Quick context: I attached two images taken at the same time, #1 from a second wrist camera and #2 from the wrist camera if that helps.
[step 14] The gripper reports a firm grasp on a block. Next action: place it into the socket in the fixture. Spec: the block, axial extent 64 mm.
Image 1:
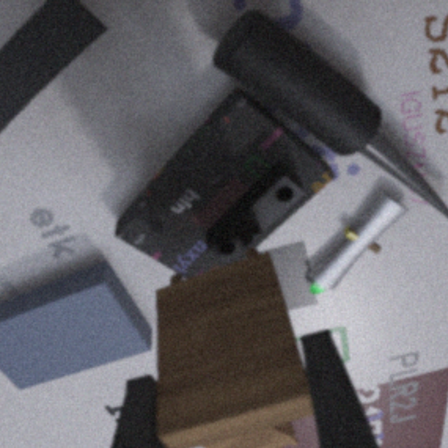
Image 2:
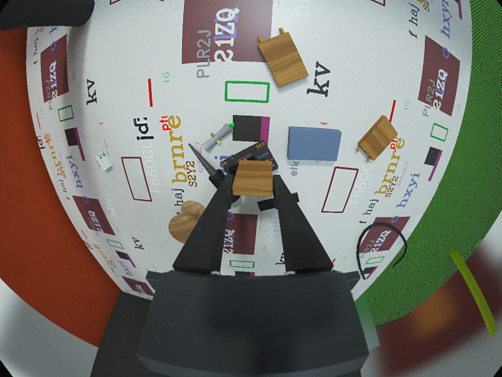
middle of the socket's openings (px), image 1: [254, 222]
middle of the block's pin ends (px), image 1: [213, 264]
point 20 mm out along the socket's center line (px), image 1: [263, 261]
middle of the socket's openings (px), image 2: [242, 168]
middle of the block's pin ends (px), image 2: [256, 160]
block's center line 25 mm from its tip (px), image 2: [254, 171]
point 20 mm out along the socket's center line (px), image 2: [240, 175]
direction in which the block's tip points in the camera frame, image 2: [0.07, -0.57, 0.82]
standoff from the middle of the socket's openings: 0.8 mm
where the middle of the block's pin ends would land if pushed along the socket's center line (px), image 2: [256, 160]
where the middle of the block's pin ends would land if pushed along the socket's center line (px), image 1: [213, 263]

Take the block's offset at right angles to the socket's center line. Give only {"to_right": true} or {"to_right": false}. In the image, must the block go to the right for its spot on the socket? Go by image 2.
{"to_right": false}

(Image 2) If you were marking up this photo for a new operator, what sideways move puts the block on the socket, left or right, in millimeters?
Left, 16.1 mm

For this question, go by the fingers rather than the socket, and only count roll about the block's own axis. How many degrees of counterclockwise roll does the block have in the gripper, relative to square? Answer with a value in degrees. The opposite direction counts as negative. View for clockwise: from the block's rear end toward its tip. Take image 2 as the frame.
0

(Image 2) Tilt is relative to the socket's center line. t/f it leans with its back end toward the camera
false

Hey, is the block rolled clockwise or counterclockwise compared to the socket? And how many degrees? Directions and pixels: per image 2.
29° clockwise

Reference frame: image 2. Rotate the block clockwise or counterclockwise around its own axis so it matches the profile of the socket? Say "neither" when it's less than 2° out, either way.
counterclockwise

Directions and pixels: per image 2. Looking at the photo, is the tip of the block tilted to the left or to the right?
To the right.

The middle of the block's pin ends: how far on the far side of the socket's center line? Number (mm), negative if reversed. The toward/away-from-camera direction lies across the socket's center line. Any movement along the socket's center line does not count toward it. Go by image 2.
-12.3

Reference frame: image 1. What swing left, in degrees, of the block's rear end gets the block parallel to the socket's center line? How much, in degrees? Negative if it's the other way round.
2
